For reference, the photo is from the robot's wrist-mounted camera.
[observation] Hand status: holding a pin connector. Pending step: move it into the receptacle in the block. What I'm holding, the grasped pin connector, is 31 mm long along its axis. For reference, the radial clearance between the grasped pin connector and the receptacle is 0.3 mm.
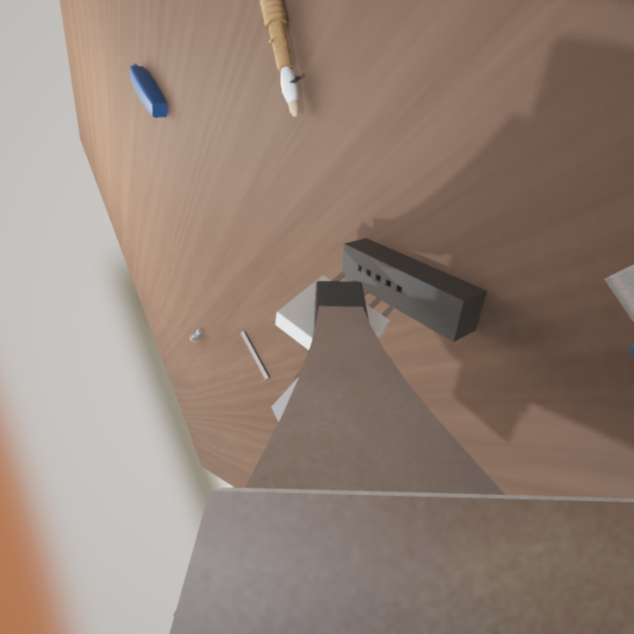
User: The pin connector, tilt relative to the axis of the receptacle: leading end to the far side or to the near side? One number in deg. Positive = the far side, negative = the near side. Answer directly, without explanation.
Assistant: 7

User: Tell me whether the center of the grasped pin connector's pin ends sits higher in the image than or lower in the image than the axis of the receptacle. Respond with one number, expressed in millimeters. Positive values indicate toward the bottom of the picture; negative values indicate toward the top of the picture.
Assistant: 2.7

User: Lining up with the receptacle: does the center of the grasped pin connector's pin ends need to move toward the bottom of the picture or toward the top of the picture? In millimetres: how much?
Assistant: Up, 2.7 mm

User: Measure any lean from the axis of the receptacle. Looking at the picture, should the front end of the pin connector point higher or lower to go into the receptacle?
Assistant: lower

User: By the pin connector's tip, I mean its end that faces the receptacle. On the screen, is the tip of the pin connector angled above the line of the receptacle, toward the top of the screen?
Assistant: Yes

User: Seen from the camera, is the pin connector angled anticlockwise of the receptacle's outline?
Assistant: No

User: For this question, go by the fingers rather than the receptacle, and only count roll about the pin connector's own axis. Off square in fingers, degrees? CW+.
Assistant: +18°

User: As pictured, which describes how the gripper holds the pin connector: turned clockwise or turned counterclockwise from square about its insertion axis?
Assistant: It's held turned clockwise from square.

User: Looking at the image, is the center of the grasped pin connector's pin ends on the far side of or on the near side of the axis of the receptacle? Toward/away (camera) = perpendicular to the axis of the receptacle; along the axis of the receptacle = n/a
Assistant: Near side

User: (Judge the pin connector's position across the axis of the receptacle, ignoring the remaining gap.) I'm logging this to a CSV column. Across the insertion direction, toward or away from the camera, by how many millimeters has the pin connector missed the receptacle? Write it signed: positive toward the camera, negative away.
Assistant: 3.4
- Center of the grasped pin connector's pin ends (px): (367, 290)
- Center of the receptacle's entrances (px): (377, 278)
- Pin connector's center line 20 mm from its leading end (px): (331, 323)
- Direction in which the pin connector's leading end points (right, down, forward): [0.62, -0.54, 0.57]

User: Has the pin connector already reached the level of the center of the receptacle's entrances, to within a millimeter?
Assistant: No
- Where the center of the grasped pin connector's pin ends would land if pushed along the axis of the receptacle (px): (386, 283)
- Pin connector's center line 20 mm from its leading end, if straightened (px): (318, 306)
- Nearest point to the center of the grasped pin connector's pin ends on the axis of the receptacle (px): (358, 284)
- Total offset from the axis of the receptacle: 4.3 mm
